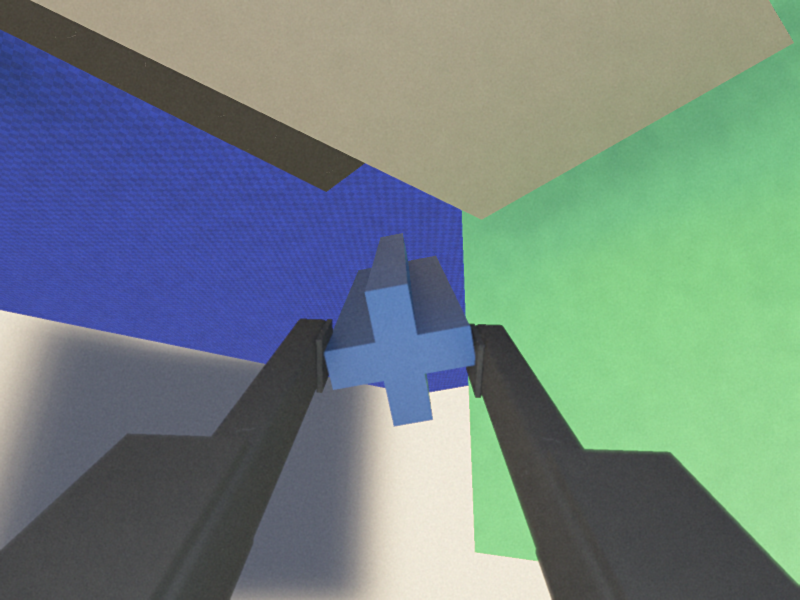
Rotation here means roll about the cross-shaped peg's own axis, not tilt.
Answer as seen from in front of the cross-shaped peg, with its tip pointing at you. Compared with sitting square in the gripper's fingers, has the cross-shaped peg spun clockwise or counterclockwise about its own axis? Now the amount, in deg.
12.4° clockwise

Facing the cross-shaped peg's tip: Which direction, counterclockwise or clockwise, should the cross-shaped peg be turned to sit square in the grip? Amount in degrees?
12.4° counterclockwise

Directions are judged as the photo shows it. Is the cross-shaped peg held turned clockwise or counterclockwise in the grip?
Counterclockwise

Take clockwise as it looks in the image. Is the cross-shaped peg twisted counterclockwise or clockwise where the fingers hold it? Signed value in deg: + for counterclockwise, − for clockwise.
+12.4
